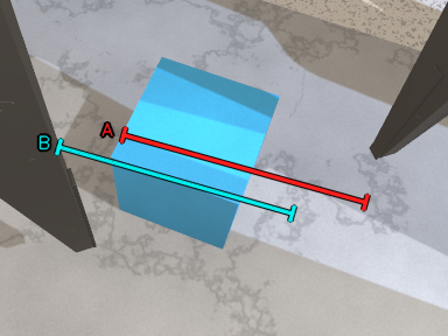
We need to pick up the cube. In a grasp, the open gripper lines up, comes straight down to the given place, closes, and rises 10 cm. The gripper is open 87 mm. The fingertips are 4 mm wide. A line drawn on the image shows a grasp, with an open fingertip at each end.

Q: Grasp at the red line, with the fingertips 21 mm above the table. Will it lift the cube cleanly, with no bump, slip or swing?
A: Yes
